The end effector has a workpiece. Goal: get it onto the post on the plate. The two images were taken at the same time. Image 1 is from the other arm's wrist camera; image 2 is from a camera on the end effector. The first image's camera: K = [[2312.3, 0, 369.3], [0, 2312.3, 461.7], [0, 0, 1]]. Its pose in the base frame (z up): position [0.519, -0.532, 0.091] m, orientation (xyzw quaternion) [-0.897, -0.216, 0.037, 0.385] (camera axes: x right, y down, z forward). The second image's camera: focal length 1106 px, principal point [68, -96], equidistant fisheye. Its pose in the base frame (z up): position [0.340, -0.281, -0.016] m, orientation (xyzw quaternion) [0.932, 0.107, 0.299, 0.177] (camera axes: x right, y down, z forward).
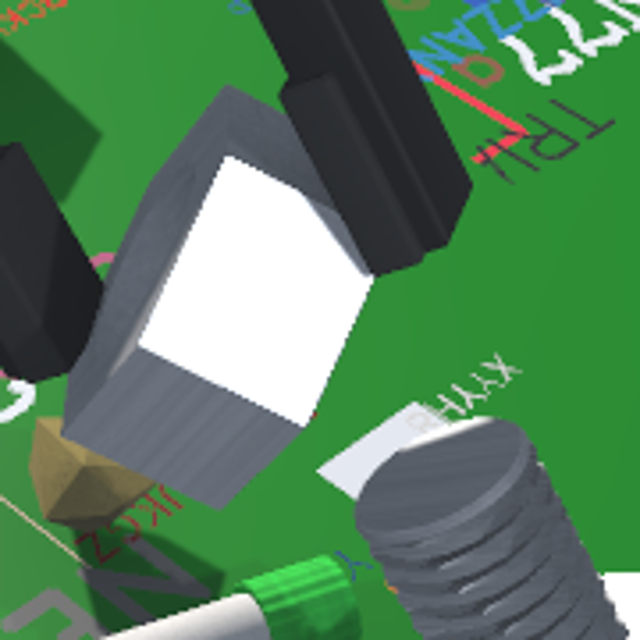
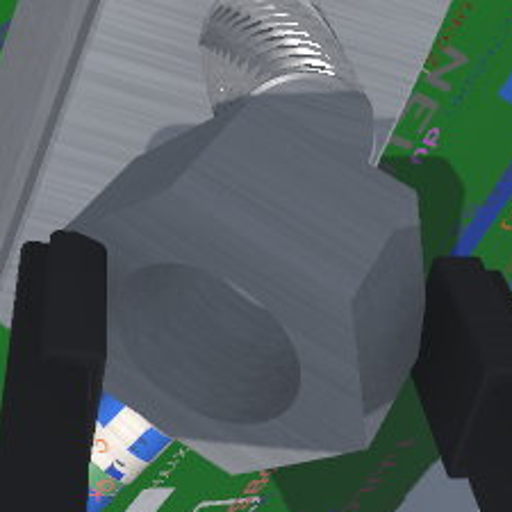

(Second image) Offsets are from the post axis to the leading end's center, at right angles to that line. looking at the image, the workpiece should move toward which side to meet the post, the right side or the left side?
the right side
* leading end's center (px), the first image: [301, 337]
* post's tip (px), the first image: [437, 473]
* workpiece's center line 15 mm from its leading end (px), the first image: [186, 279]
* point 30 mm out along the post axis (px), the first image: [326, 266]
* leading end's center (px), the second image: [280, 245]
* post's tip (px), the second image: [301, 145]
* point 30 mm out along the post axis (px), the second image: [339, 260]
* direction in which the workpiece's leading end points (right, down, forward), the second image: [0.56, -0.35, 0.75]
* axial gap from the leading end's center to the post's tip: 24 mm
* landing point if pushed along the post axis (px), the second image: [258, 157]
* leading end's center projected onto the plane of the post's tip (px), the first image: [389, 496]
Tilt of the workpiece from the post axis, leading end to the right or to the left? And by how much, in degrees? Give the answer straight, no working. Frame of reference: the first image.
33 deg right
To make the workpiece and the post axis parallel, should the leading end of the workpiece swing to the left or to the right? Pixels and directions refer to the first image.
left
